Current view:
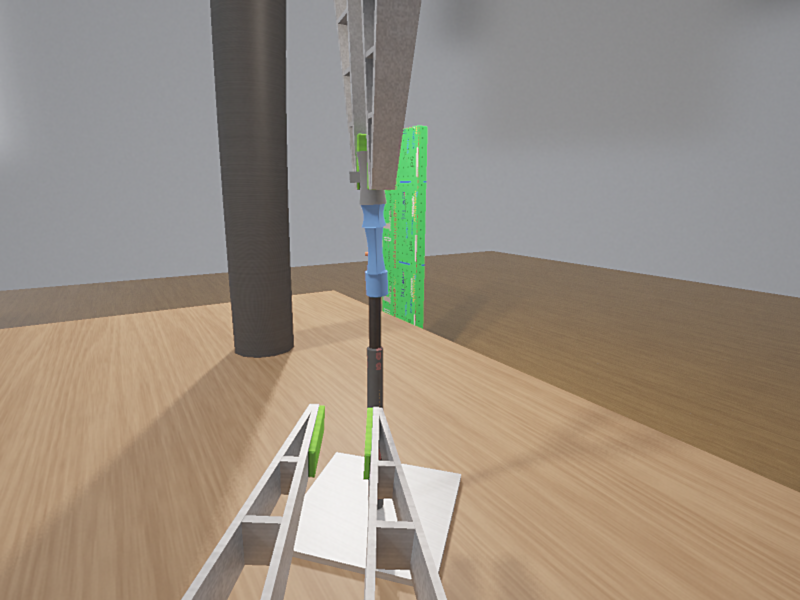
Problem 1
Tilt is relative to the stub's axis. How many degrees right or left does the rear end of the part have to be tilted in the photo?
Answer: 2° right.

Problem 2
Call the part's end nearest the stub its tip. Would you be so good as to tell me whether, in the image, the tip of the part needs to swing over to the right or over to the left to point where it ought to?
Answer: It needs to swing 2° over to the left.

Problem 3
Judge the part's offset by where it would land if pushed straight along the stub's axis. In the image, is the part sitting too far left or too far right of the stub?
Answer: Right

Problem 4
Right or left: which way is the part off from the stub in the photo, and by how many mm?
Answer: Right, 1.2 mm
